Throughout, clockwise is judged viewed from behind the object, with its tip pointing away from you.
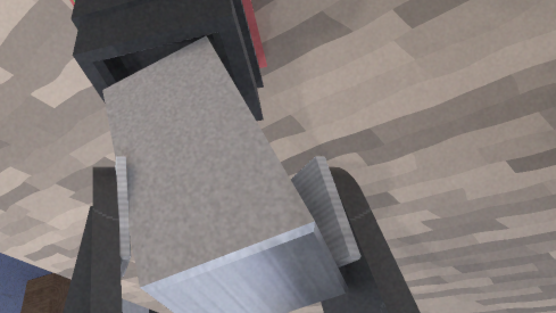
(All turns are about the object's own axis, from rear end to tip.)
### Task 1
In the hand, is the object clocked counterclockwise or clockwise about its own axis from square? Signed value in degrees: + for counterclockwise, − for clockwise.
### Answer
31
